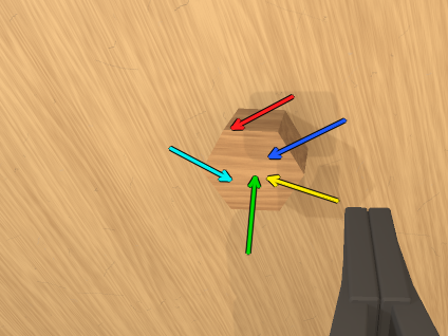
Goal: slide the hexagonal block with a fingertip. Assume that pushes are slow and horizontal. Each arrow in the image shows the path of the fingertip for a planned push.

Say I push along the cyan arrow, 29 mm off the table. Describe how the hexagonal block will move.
It slides, and turns counterclockwise by about 25° (seen from above).
